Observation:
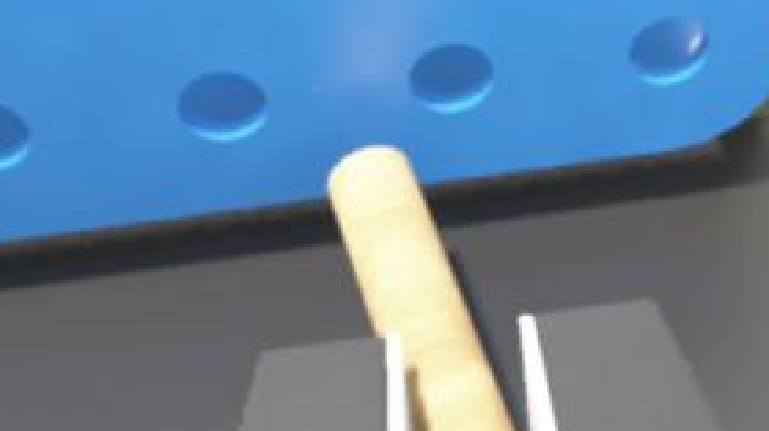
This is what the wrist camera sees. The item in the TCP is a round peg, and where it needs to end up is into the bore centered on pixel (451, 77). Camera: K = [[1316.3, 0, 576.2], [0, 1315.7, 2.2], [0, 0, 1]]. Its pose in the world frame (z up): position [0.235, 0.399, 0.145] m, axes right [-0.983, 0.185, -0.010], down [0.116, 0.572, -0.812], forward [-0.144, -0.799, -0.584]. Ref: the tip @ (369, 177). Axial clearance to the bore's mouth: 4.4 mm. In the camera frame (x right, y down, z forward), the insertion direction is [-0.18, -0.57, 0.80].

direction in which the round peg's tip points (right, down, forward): [-0.37, -0.64, 0.68]
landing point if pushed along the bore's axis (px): (366, 145)
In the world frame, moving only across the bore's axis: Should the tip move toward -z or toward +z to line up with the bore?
+z
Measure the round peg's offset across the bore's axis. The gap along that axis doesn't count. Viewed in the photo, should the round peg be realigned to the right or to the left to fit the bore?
Right
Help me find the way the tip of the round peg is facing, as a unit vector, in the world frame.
[0.19, -0.97, 0.13]
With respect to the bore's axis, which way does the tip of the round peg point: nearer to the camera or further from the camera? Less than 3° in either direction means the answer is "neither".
nearer
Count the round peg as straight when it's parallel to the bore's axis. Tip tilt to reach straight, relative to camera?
7° away from the camera.
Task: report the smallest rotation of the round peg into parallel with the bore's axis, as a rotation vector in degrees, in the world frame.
[7, 0, -11]
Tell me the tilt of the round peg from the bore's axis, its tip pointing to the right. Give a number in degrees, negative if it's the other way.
-11
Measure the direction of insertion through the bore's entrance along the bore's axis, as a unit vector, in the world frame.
[0.00, -1.00, 0.00]
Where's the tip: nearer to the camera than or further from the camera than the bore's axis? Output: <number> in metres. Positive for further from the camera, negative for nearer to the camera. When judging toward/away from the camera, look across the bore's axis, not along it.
0.0068
